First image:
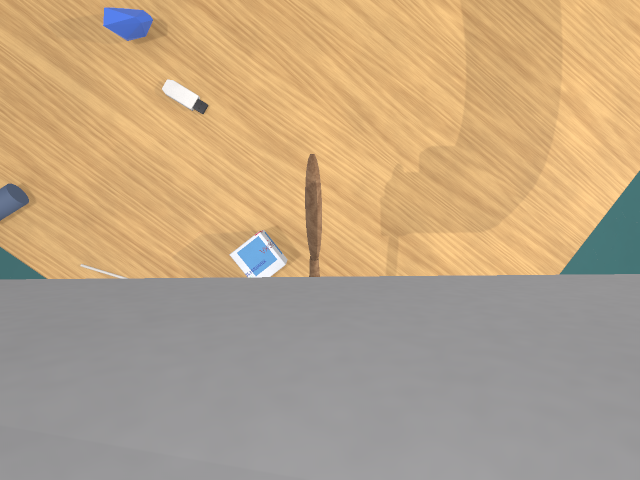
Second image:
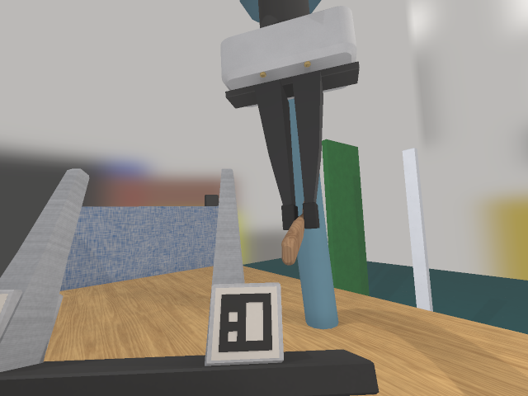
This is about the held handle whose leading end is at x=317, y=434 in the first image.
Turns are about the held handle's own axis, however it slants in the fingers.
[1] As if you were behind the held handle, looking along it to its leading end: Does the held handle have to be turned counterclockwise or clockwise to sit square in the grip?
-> clockwise
